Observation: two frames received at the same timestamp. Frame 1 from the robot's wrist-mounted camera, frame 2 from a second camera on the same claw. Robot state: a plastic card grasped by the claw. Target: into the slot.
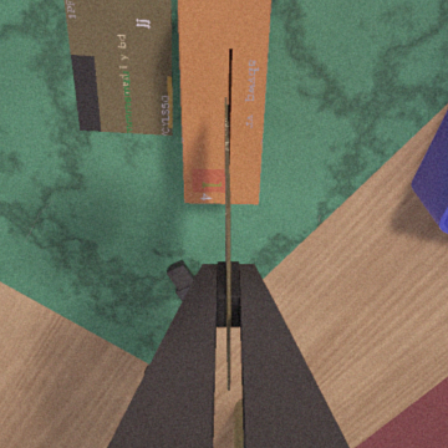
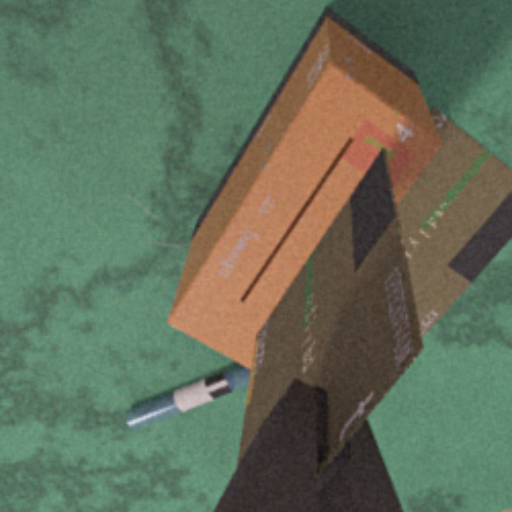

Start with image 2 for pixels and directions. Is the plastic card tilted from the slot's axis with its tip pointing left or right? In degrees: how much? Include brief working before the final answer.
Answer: Tip at (316,248)
50 mm back along its center line: (313,358)
If it were straight, that would be at (316,359)
The difference has a component of 3.6 px left
At about 5.52 px/mm, that's 3.6 / 5.52 = 0.7 mm
Its back end leans asin(0.7 / 50) = 1° that way, so its tip points right
Answer: 1° right
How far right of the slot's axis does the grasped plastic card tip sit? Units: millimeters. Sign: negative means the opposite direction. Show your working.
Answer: Tip at (316,248), slot at (293,224)
Gap along the axis ≈ 32.8 mm
Pushed straight in, it lands at (316,198)
Its miss has a component of 22.0 px right
Scale that way ≈ 3.77 px/mm
Offset = 22.0 / 3.77 = 5.8 mm
Answer: +5.8
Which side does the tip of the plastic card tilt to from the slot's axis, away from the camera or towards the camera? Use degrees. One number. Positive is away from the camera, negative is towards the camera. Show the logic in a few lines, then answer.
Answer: Tip at (316,248)
50 mm back along its center line: (313,358)
If it were straight, that would be at (316,359)
The difference has a component of 0.1 px towards the camera
At about 4.79 px/mm, that's 0.1 / 4.79 = 0.0 mm
Its back end leans asin(0.0 / 50) = 0° that way
Answer: 0
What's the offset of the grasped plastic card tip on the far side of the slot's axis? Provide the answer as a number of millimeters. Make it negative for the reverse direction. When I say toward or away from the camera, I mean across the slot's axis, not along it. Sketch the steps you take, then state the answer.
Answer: Image 2: tip at (316,248), slot at (293,224)
Image 1: tip at (226,171), slot at (229,119)
Let g be the gap along the axis, d the offset away from image 2's camera, and s the offset to the right in image 2
s ≈ 5.8 mm
In image 2 it looks 4.9 mm out along the axis: 0.36 g + 0.93 d - 0.03 s = 4.9
In image 1 it looks 18.5 mm out along the axis: 0.29 g - 0.83 d + 0.48 s = 18.5
Solving: g = 33.1 mm, d = -7.4 mm
Answer: -7.4
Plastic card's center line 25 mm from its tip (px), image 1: (226,200)
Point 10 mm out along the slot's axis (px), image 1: (229,127)
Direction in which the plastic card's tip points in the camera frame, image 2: [0.01, -0.59, 0.81]
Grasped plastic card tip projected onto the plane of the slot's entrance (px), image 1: (226,141)
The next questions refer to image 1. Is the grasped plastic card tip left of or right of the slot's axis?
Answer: Left
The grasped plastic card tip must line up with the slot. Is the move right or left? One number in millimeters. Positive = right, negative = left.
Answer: +1.2
